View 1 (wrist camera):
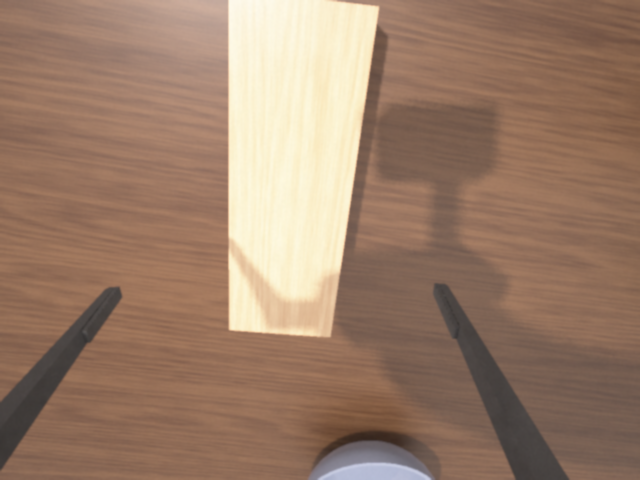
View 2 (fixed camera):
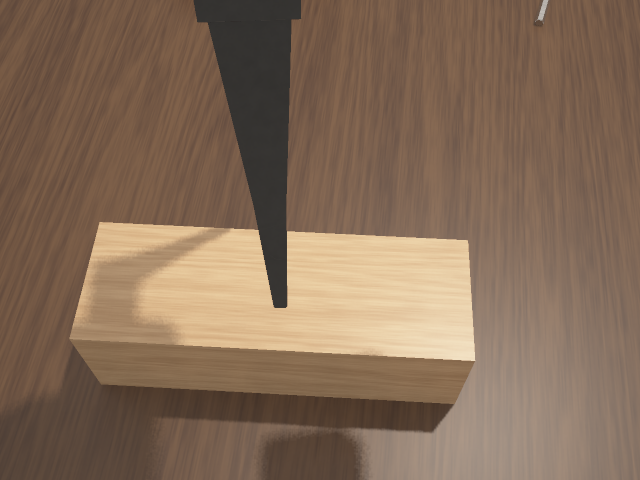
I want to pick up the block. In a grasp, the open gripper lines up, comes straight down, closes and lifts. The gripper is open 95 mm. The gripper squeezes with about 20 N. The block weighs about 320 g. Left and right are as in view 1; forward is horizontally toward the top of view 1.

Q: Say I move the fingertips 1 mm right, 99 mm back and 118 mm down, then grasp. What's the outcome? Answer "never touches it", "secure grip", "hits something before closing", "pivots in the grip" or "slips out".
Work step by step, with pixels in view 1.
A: Open fingertips: [230, 311] and [371, 309]
Their height above the table: 18 mm
Way in: clear.
Between the pads: nothing. They close 5 mm to the side of it.
Answer: never touches it

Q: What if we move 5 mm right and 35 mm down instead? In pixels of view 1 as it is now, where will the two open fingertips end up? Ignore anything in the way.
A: [172, 238] and [423, 235]

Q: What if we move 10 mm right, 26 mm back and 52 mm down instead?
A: [205, 271] and [417, 269]

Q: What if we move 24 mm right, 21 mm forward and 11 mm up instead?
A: [179, 249] and [548, 246]

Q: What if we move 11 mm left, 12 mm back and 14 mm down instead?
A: [113, 296] and [385, 293]
